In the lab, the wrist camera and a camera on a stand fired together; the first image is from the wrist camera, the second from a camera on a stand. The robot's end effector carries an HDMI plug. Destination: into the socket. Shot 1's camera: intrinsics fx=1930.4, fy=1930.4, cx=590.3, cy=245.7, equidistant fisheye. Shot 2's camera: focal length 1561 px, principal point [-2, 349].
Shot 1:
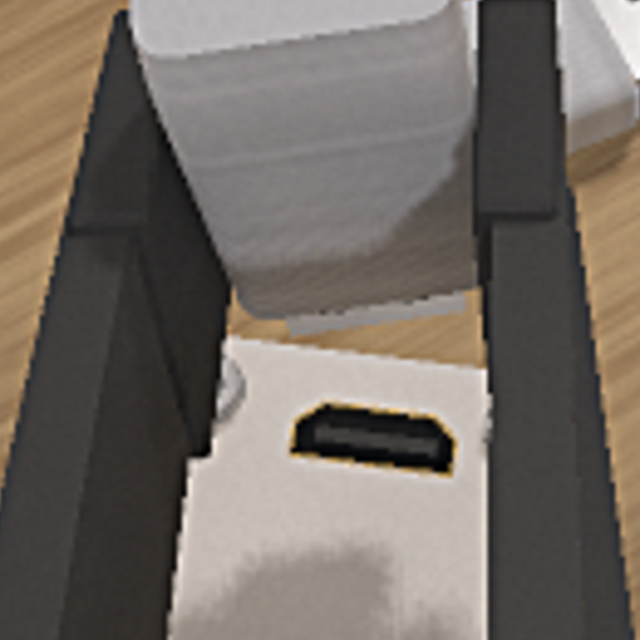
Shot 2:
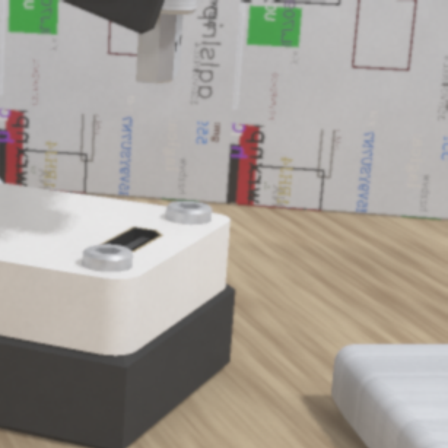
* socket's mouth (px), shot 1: [374, 437]
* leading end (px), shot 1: [376, 299]
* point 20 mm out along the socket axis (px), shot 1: [347, 354]
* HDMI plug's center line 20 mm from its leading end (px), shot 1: [345, 185]
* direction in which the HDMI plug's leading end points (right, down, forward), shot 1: [0.01, 0.42, 0.91]
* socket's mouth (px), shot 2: [130, 240]
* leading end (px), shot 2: [159, 75]
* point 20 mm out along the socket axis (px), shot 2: [138, 96]
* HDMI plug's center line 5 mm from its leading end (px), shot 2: [161, 36]
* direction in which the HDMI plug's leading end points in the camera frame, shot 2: [-0.02, 0.95, 0.33]
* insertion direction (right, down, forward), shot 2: [-0.02, 0.95, 0.33]
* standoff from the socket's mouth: 23.4 mm
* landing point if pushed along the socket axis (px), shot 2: [149, 248]
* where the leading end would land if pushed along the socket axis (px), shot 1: [404, 402]

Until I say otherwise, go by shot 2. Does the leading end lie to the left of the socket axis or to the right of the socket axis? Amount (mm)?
right, 2.6 mm

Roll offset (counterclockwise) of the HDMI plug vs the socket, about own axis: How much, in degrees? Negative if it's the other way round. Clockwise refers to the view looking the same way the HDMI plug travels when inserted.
16

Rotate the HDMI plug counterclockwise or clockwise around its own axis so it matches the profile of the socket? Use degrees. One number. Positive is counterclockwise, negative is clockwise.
-16

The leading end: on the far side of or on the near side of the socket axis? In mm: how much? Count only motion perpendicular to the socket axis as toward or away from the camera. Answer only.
near side, 3.4 mm

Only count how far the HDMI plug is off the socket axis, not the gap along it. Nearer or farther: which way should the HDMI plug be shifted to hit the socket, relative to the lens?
Farther
